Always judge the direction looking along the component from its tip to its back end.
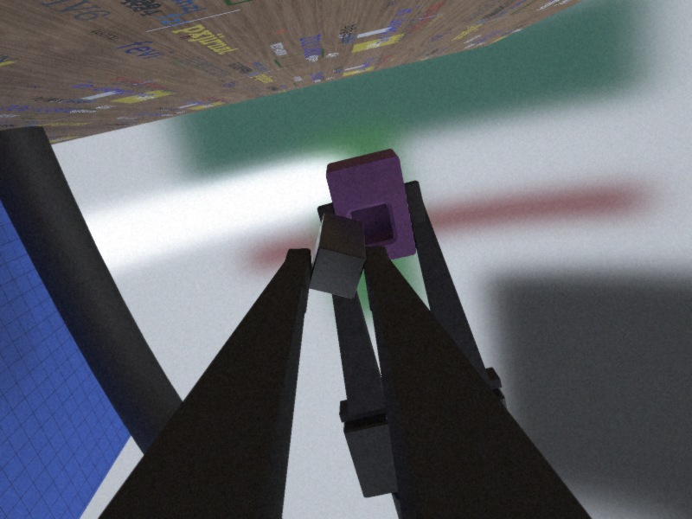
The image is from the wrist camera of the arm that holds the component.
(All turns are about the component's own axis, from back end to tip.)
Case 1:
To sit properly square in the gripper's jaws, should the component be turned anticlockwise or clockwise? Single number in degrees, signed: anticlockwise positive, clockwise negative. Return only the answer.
-16
